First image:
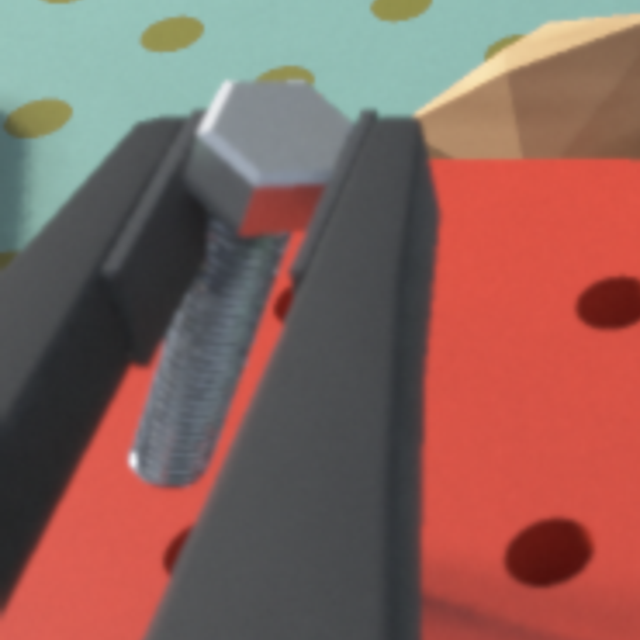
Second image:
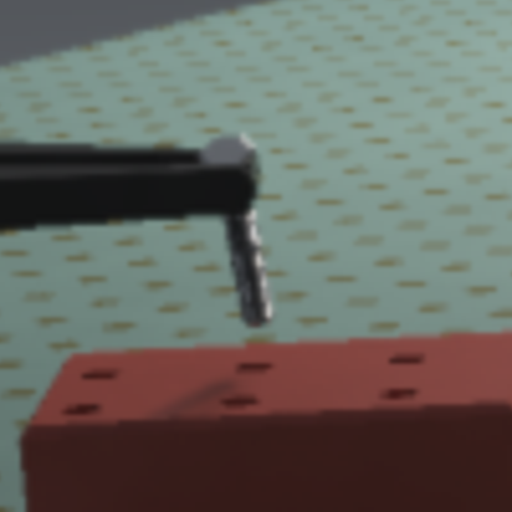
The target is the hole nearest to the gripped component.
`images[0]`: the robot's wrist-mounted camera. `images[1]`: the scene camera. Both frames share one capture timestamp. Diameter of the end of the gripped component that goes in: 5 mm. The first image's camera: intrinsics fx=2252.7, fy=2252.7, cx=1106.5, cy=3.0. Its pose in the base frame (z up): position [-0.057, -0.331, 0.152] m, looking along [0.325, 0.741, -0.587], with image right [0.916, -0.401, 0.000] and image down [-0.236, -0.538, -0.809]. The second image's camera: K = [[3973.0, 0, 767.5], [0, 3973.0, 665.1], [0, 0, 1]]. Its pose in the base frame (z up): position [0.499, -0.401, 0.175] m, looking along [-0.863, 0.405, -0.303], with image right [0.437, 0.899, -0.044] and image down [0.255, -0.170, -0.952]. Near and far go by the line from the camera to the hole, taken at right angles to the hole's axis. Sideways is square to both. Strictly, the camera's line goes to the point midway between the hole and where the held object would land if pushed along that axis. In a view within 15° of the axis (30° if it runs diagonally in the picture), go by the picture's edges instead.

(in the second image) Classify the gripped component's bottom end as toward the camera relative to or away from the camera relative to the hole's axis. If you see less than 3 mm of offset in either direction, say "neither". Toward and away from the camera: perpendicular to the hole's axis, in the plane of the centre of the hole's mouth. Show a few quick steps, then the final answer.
The second image: leading end at (258, 318), hole at (254, 367)
The first image: leading end at (169, 459), hole at (210, 550)
Let g be the gap along the axis, d the offset away from the second image's camera, and s the offset to the right in the second image
s ≈ 1.2 mm
In the second image it looks 7.4 mm out along the axis: 0.97 g + 0.22 d = 7.4
In the first image it looks -0.5 mm across the axis (right is positive): -0.91 d + 0.42 s = -0.5
Solving: g = 7.4 mm, d = 1.1 mm
Answer: neither

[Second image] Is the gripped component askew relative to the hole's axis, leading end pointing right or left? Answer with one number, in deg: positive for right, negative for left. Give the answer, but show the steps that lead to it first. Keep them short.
Leading end at (258, 318)
30 mm back along its center line: (227, 158)
If it were straight, that would be at (241, 122)
The difference has a component of 16.9 px left
At about 6.76 px/mm, that's 16.9 / 6.76 = 2.5 mm
Its top leans asin(2.5 / 30) = 5° that way, so its leading end points right
Answer: +5

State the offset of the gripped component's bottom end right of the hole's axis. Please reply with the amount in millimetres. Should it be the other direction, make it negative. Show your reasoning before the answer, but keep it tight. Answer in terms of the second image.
Leading end at (258, 318), hole at (254, 367)
Gap along the axis ≈ 7.4 mm
Pushed straight in, it lands at (262, 364)
Its miss has a component of 8.0 px right
Scale that way ≈ 6.58 px/mm
Offset = 8.0 / 6.58 = 1.2 mm
Answer: +1.2

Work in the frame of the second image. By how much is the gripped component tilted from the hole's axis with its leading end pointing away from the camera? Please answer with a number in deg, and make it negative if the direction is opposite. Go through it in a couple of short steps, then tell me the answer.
If it were straight, the gripped component would be seen about 78° from end-on
It's seen about 53° from end-on
Its top leans 78 - 53 = 25° toward the camera, so its leading end points away from the camera
Answer: +25
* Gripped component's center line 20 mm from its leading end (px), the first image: (237, 258)
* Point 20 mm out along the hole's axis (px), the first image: (132, 328)
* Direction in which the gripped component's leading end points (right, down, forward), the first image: [-0.43, 0.71, 0.56]
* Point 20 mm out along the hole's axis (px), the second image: (243, 238)
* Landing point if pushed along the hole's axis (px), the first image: (197, 537)
